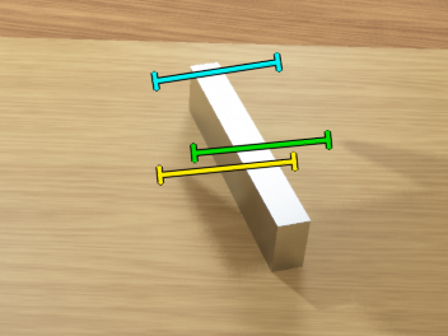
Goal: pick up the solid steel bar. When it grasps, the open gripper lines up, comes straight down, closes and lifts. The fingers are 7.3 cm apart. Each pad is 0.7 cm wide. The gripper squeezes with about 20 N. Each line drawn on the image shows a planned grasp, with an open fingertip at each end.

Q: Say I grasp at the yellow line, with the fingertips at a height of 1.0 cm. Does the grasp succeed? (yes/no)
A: yes
